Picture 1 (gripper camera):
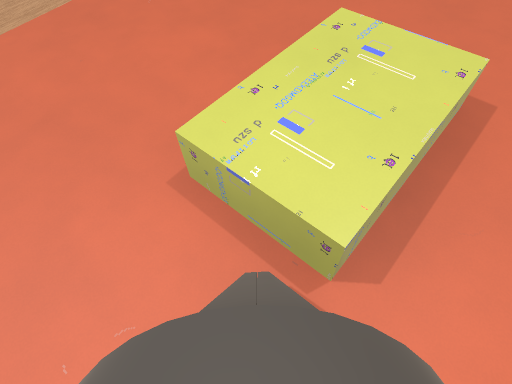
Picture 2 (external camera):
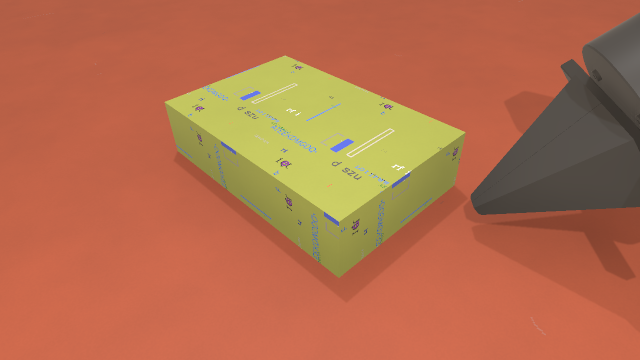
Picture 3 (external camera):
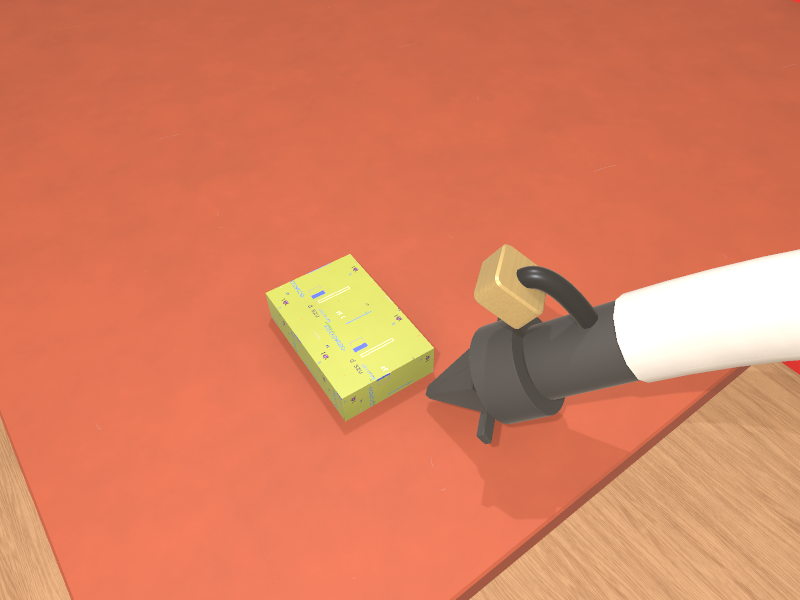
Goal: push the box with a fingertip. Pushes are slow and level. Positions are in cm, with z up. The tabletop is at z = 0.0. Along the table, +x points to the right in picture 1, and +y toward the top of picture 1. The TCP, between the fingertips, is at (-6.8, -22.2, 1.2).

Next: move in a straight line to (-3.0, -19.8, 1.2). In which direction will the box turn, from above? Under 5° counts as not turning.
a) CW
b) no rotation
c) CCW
c

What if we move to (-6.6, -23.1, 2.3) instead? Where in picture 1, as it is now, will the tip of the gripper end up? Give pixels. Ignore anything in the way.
(262, 292)

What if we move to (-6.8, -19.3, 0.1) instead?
(258, 223)

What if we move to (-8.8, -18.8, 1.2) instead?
(211, 200)
